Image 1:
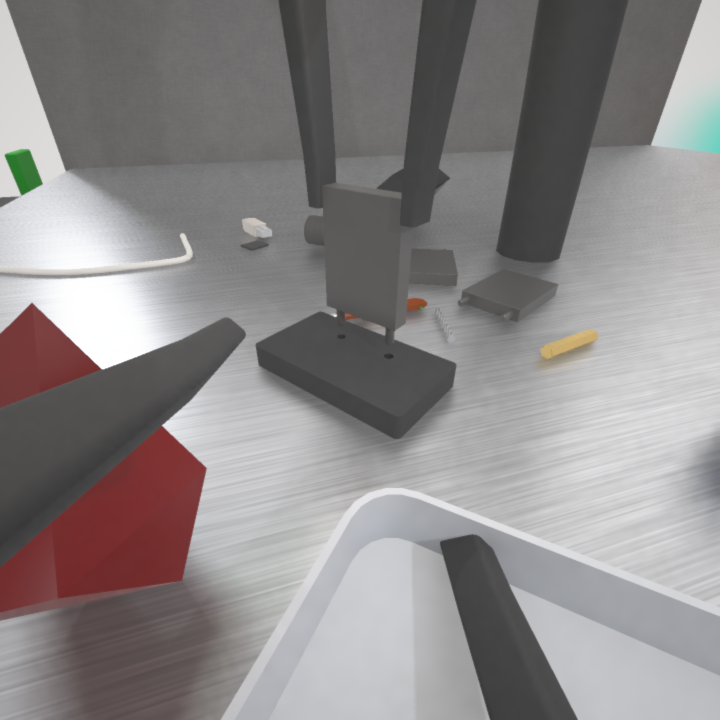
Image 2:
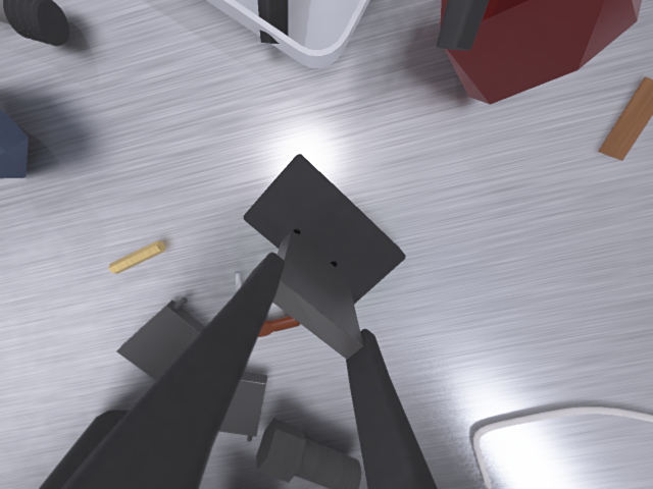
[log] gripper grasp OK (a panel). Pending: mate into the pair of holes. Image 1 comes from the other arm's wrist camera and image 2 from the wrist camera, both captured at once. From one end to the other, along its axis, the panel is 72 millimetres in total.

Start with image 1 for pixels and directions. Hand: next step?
It's lined up and straight, so guide it straight in.
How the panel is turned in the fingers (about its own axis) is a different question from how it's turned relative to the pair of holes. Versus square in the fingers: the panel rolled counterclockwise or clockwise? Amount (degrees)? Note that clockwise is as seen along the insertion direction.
0°
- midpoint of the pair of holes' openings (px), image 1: (364, 346)
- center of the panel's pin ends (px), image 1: (364, 333)
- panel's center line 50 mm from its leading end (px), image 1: (365, 240)
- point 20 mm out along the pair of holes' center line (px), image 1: (364, 313)
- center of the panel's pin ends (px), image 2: (315, 253)
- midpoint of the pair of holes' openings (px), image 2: (315, 248)
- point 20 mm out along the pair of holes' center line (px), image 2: (315, 260)
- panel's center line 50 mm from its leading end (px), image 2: (315, 293)
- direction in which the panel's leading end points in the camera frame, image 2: [0.00, -0.34, 0.94]
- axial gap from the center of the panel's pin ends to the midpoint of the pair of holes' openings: 8.1 mm
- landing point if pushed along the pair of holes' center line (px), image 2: (315, 248)
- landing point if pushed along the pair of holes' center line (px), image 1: (364, 346)
